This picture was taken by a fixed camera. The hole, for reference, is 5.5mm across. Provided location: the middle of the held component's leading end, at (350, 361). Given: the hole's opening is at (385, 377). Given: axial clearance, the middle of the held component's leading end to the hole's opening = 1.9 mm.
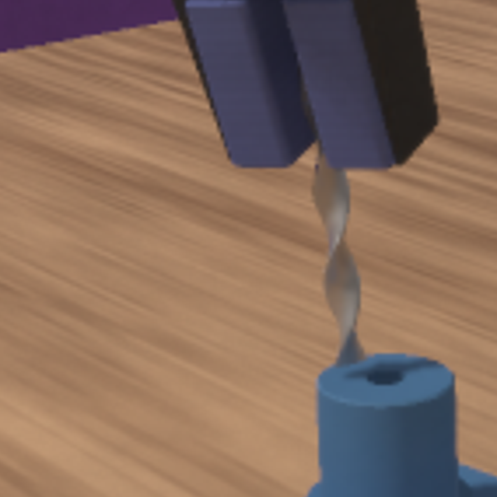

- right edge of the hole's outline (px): (405, 376)
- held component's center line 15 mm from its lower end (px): (338, 257)
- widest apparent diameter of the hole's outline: 39 px
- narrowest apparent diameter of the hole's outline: 14 px
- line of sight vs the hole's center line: 69°
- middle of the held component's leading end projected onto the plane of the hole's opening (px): (351, 374)
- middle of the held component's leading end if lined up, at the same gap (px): (385, 364)
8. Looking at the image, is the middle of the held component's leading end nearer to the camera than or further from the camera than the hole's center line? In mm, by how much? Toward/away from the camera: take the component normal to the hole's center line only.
1.5 mm further
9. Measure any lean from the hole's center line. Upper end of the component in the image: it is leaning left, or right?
left
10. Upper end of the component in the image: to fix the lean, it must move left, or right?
right
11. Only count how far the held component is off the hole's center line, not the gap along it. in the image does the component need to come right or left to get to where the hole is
right
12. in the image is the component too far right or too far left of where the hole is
too far left
